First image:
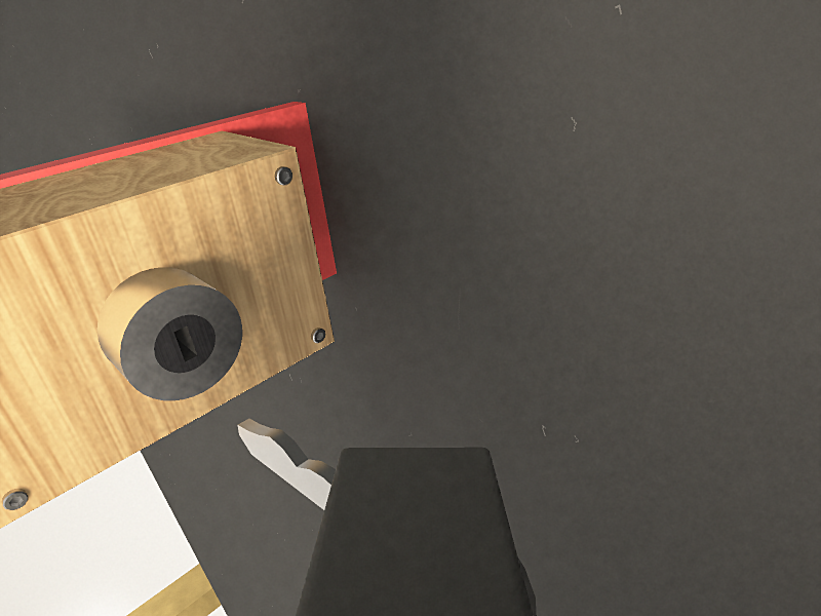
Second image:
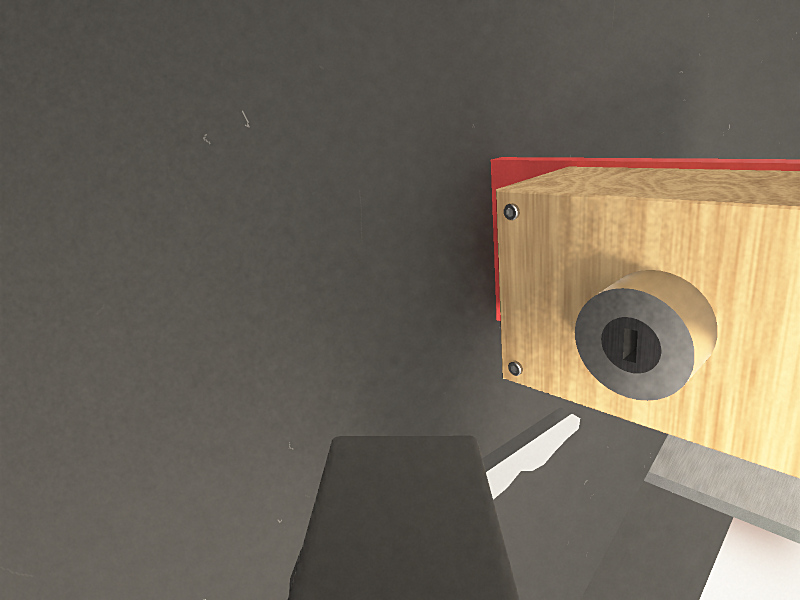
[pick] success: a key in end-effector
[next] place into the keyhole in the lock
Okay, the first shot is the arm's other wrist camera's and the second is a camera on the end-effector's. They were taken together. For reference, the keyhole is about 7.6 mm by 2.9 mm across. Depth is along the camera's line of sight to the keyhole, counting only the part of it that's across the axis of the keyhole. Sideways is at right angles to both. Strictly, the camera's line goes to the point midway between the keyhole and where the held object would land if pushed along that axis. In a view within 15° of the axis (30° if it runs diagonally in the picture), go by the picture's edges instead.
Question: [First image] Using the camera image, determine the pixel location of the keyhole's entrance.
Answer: [185, 344]

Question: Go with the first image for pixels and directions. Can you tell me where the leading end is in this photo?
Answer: [244, 426]

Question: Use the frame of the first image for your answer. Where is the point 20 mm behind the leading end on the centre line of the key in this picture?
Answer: [322, 483]

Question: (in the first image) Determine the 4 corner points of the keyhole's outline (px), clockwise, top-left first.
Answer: [173, 331], [186, 325], [197, 355], [184, 361]

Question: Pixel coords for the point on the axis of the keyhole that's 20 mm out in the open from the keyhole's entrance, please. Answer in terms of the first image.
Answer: [231, 381]

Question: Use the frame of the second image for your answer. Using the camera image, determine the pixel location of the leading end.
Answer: [573, 420]

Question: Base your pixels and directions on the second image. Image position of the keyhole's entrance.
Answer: [630, 345]

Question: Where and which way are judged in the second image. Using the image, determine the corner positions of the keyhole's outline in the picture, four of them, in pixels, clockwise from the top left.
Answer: [624, 327], [637, 330], [635, 362], [622, 359]

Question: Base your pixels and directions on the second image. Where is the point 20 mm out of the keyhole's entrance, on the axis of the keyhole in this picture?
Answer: [585, 383]

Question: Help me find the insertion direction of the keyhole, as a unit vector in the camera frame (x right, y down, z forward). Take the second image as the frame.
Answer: [0.70, -0.31, 0.64]

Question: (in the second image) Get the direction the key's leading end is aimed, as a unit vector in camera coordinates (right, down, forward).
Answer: [0.76, -0.27, 0.59]

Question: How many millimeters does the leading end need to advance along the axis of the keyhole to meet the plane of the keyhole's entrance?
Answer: 32.9 mm

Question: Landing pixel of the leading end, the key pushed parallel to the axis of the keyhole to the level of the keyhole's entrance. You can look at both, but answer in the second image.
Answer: [651, 349]

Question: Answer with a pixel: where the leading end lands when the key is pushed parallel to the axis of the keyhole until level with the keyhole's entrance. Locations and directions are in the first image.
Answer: [165, 355]

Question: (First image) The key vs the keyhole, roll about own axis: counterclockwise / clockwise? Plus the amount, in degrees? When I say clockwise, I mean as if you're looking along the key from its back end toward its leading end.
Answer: clockwise, 6.9 degrees

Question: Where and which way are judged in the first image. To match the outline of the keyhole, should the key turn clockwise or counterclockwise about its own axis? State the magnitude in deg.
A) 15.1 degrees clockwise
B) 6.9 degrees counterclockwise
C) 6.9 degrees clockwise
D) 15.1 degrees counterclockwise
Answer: B

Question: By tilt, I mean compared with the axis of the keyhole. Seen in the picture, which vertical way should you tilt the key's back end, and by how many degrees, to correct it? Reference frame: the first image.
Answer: Down, 4.1°

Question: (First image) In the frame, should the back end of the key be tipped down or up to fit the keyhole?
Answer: down

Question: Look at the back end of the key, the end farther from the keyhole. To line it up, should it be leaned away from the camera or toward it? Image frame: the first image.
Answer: Toward it

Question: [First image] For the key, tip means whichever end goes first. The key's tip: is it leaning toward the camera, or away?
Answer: toward

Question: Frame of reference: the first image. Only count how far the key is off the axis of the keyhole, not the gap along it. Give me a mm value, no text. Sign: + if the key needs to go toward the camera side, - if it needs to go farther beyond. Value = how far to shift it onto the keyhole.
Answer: -1.5

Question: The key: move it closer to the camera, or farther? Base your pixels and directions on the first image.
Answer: Farther

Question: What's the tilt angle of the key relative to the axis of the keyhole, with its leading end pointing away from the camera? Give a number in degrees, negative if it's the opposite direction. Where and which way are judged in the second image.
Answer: -2.0

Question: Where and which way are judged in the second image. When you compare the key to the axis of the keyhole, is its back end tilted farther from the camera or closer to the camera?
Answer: farther
